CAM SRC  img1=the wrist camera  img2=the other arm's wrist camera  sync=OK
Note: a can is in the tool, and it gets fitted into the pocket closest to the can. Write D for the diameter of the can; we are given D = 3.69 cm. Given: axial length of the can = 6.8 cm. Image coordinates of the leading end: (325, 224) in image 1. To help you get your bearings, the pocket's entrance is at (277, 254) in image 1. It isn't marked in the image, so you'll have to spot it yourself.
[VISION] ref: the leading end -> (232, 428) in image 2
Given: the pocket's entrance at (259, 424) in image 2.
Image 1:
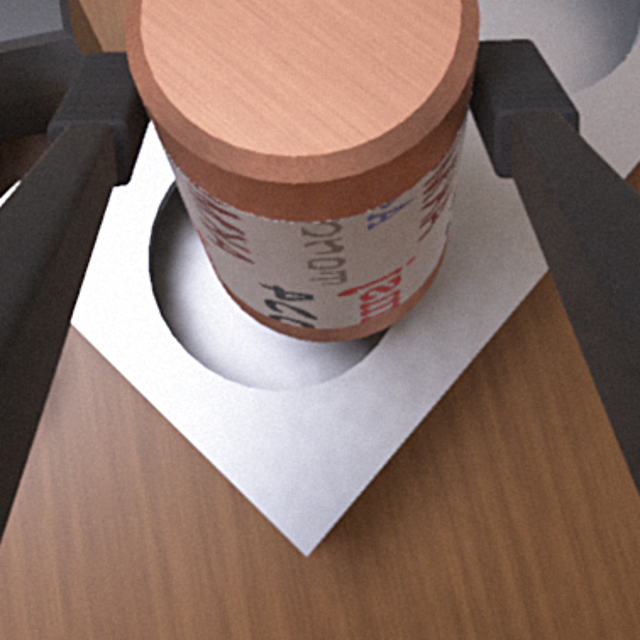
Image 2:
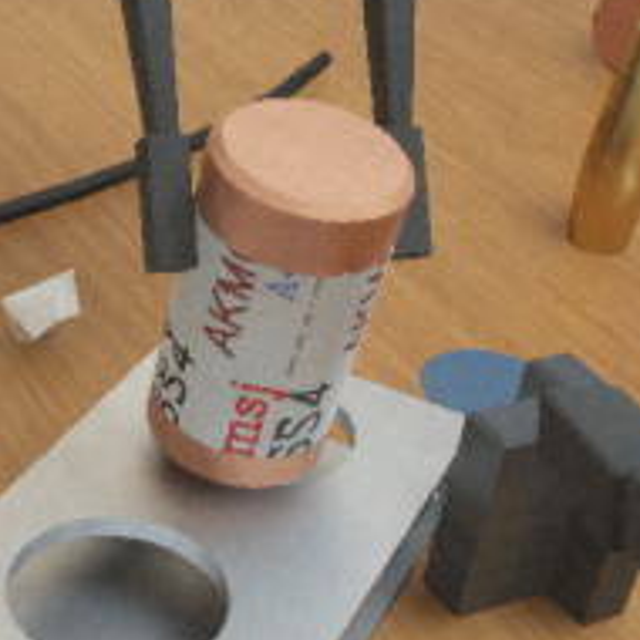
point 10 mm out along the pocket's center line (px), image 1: (275, 242)
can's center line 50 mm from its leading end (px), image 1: (307, 83)
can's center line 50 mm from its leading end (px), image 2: (290, 233)
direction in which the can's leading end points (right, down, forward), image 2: [-0.14, 0.74, 0.66]
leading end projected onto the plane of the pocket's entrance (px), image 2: (231, 438)
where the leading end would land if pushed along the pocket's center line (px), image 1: (324, 227)
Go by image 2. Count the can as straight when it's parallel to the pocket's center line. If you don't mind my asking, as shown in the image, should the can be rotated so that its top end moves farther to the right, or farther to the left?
Its top end should move 6° farther to the left.
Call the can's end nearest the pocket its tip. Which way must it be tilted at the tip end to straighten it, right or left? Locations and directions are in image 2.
right
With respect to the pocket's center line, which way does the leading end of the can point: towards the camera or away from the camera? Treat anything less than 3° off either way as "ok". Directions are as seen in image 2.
away
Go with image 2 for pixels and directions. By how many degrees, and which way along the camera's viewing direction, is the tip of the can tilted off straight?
6° away from the camera
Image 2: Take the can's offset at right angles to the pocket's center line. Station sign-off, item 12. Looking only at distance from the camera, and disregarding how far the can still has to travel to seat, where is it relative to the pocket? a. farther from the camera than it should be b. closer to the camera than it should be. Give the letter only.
b
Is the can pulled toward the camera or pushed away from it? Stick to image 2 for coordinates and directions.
pulled
